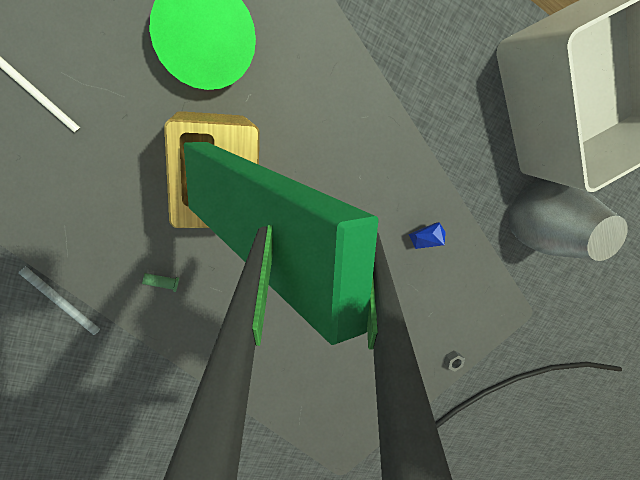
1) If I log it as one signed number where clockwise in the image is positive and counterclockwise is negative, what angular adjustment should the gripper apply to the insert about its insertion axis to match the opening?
2.6°

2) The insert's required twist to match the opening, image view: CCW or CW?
CW

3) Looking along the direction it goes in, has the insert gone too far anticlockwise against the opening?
Yes

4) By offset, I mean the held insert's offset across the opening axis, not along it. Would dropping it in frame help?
No

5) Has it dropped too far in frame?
Yes

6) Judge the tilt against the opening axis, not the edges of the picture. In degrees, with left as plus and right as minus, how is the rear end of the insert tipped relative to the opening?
-17.3°

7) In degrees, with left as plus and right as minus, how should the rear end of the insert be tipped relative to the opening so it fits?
+17.3°
